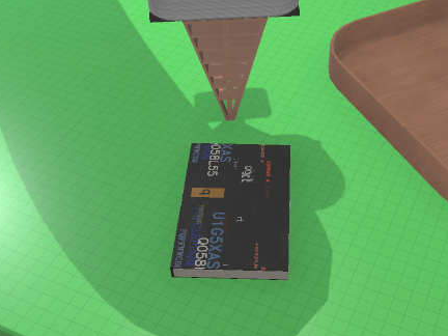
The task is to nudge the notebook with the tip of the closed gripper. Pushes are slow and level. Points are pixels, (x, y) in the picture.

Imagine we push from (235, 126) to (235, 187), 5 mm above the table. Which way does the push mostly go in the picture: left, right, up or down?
down

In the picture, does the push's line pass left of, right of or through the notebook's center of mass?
Through it

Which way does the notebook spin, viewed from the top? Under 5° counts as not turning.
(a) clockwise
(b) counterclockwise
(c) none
c
